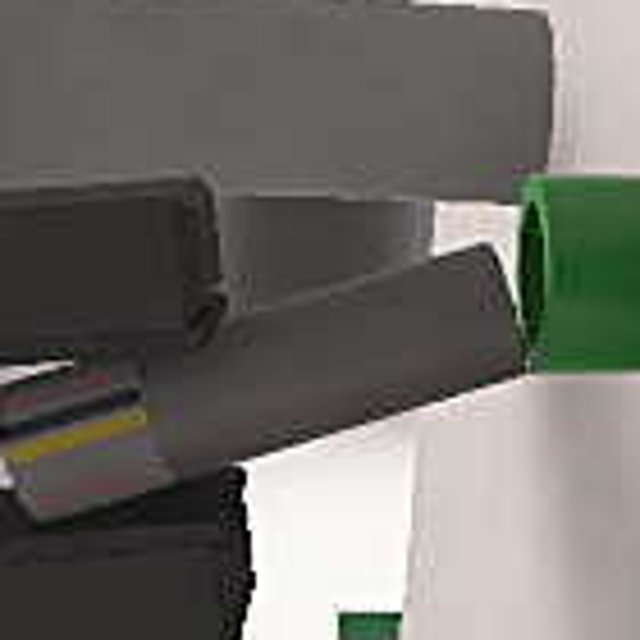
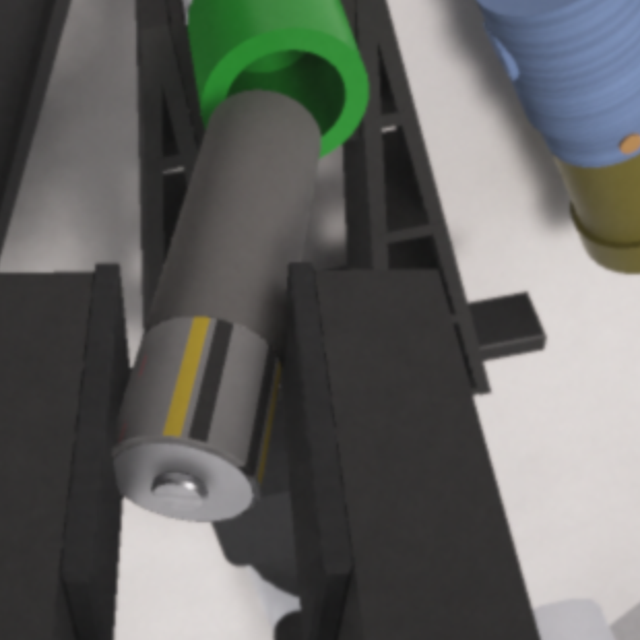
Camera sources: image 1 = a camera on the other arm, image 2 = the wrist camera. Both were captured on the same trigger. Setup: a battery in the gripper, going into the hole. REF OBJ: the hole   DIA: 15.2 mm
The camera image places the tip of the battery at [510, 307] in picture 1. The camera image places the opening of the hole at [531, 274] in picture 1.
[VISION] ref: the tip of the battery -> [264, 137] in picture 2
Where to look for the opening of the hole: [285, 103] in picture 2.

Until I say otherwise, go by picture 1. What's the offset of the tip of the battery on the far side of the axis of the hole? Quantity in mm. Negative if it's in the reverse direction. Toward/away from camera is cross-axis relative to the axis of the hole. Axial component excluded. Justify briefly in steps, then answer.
Picture 1: tip at [510, 307], hole at [531, 274]
Picture 2: tip at [264, 137], hole at [285, 103]
Let g be the gap along the axis, d the offset away from picture 1's camera, and s the offset downward in picture 1
s ≈ 3.4 mm
In picture 1 it looks 2.2 mm out along the axis: 0.99 g + 0.17 d = 2.2
In picture 2 it looks 3.2 mm out along the axis: 0.62 g - 0.79 d - 0.07 s = 3.2
Solving: g = 2.6 mm, d = -2.3 mm
Answer: -2.3
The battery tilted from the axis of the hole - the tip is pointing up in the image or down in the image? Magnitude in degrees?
Up, 16 degrees
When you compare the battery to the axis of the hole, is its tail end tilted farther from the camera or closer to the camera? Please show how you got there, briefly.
If it were straight, the battery would be seen about 81° from end-on
It's seen about 85° from end-on
Its tail end leans 85 - 81 = 4° farther from the camera, so its tip points closer to the camera
Answer: Farther
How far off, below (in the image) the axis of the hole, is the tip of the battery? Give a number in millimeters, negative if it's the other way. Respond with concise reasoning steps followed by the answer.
Tip at [510, 307], hole at [531, 274]
Gap along the axis ≈ 2.6 mm
Pushed straight in, it lands at [535, 306]
Its miss has a component of 32.7 px down in the image
Scale that way ≈ 9.68 px/mm
Offset = 32.7 / 9.68 = 3.4 mm
Answer: 3.4
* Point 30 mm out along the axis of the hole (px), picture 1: [236, 274]
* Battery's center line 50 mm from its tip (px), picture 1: [22, 454]
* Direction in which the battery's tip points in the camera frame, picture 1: [0.95, -0.28, 0.12]
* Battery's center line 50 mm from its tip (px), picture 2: [181, 484]
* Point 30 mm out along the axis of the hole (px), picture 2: [331, 281]
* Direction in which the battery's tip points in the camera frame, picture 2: [0.15, -0.75, 0.64]
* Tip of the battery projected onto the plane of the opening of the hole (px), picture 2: [261, 124]
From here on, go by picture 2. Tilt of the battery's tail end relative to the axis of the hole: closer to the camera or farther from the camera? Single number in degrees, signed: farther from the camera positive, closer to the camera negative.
-5
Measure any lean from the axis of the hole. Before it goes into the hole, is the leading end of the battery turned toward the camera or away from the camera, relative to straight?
away
